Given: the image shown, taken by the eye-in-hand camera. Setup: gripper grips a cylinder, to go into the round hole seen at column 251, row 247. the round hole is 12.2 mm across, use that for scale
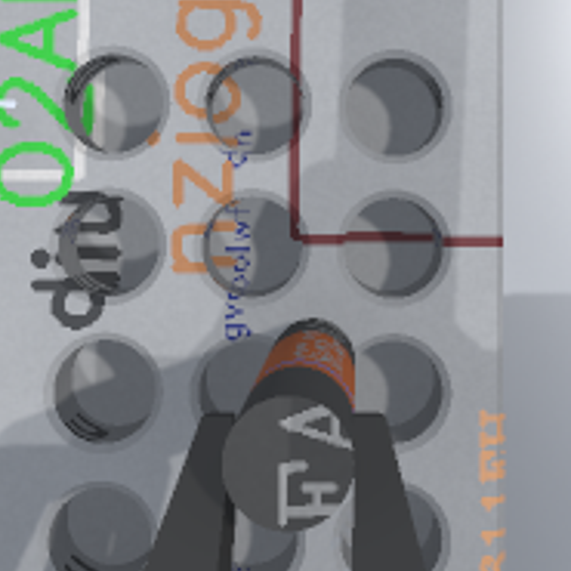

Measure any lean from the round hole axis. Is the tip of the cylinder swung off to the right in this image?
Yes.

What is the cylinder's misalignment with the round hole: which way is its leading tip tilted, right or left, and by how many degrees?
Right, 1.9 degrees

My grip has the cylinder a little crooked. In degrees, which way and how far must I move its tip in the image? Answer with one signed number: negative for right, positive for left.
1.9°

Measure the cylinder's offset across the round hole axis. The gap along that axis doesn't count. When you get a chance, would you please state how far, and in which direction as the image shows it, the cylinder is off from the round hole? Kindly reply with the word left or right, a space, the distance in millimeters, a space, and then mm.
right 7.5 mm

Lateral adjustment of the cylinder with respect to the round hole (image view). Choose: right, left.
Left

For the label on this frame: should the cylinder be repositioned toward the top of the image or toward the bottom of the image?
Top

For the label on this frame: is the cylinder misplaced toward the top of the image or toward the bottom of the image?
Bottom

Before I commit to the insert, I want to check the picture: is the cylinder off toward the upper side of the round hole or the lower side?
It's off toward the lower side in the picture.
